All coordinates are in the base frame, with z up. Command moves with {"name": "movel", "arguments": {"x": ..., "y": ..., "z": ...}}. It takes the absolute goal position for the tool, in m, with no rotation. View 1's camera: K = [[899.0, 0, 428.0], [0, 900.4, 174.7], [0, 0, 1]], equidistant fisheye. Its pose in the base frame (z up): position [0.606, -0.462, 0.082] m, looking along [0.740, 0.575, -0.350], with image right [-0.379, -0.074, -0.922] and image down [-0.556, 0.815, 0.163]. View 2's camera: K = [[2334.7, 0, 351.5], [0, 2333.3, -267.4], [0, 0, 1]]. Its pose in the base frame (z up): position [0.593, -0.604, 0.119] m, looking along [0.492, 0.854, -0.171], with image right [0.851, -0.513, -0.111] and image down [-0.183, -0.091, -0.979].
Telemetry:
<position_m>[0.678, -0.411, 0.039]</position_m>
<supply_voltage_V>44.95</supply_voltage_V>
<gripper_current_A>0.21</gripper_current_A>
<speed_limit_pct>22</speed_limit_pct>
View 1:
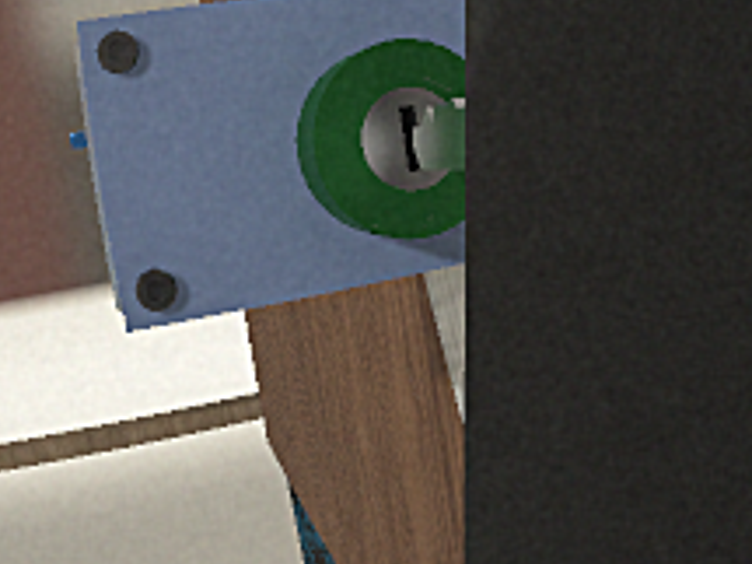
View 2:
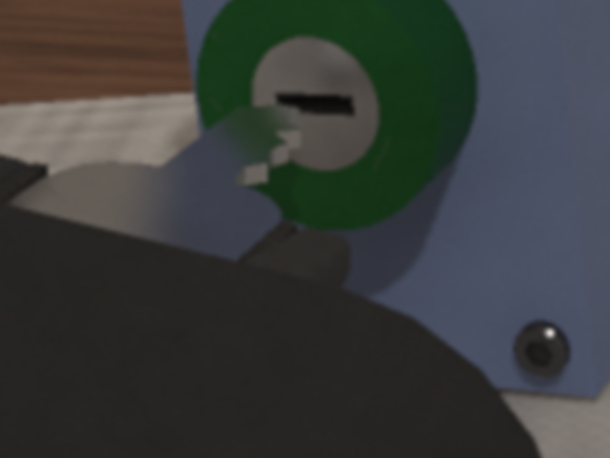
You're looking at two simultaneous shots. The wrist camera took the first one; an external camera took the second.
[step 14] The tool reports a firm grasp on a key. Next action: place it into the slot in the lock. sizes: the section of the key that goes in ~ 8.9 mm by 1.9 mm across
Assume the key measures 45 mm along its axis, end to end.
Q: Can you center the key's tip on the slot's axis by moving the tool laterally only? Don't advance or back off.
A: {"name": "movel", "arguments": {"x": 0.678, "y": -0.411, "z": 0.038}}
